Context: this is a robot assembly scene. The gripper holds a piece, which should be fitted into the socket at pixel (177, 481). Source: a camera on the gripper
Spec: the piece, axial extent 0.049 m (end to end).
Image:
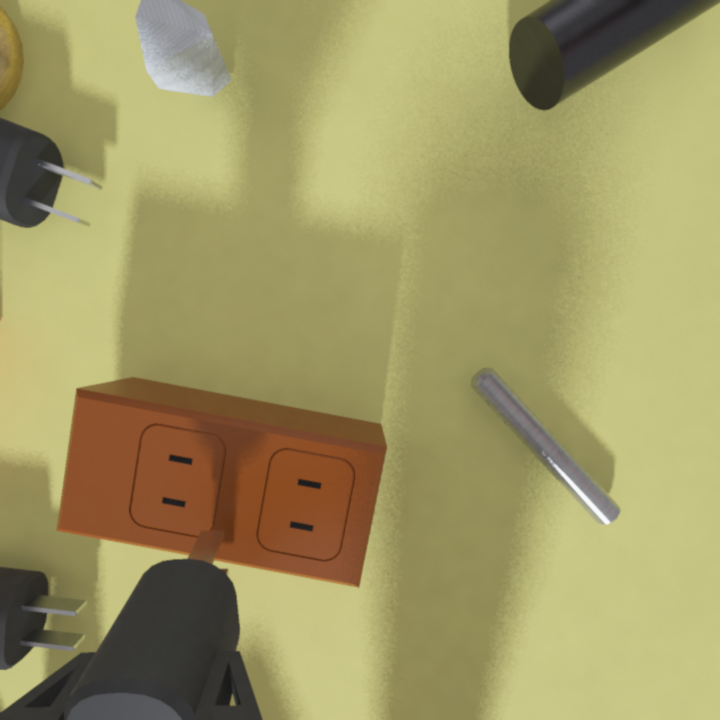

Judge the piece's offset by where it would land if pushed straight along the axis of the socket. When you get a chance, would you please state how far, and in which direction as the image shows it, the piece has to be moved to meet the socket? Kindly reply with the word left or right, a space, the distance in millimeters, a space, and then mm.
left 12.1 mm

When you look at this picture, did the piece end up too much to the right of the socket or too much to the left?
right

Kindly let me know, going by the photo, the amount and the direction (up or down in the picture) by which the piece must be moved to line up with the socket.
Up, 18.2 mm

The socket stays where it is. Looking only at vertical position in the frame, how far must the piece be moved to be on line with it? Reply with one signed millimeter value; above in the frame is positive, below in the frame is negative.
+18.2 mm

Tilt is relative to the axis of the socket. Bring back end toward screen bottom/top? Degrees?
Toward screen top, 13°

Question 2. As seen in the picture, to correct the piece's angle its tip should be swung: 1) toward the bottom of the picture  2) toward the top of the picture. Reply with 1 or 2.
1

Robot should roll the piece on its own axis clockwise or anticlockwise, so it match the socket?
clockwise

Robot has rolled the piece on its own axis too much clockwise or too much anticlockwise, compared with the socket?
anticlockwise
